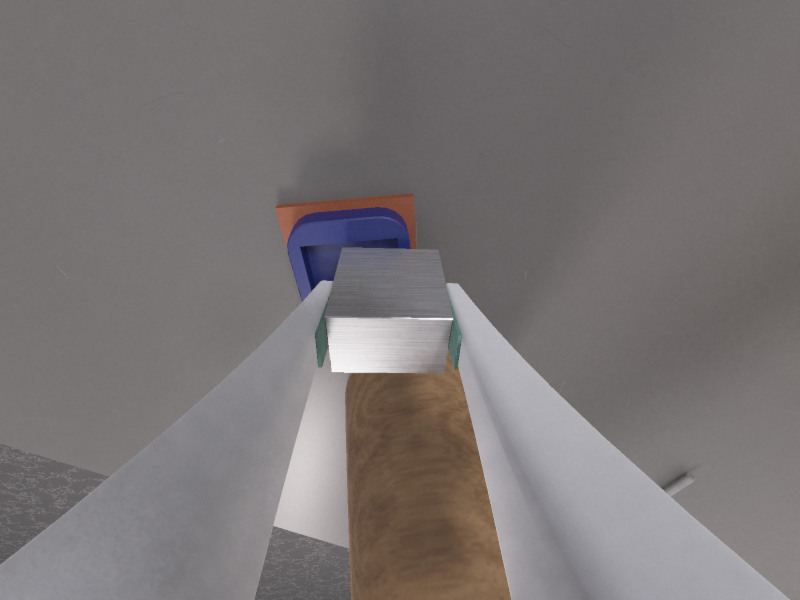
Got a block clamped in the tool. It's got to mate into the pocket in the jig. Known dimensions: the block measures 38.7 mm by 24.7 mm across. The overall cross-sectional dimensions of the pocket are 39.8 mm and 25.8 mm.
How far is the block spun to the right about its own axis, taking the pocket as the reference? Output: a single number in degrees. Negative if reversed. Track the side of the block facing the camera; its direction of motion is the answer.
5

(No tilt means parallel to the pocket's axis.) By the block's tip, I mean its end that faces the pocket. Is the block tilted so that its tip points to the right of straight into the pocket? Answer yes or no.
yes

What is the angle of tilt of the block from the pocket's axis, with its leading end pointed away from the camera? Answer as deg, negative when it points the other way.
-1

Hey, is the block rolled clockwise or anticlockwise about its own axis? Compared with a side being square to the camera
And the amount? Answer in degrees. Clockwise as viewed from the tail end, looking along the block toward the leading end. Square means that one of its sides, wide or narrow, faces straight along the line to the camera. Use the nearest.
0°

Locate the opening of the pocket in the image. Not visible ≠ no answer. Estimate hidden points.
(353, 269)

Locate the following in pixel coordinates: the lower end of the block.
(390, 273)

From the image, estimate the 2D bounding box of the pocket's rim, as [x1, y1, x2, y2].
[299, 238, 400, 297]

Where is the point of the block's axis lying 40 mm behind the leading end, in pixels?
(388, 339)

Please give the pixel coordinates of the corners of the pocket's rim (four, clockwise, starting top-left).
(299, 246), (397, 238), (400, 289), (313, 297)

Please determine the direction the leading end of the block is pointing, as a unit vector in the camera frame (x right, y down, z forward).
[-0.01, -0.60, 0.80]

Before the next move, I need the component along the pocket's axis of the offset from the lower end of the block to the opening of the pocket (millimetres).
4.1 mm

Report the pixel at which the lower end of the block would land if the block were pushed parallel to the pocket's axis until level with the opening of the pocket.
(389, 269)

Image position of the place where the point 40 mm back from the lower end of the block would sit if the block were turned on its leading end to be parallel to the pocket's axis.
(396, 337)
